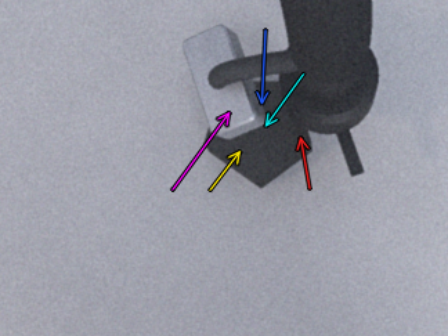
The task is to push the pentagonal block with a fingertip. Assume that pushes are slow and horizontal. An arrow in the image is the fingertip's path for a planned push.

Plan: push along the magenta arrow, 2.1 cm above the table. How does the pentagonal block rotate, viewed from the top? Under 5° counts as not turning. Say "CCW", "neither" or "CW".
CW
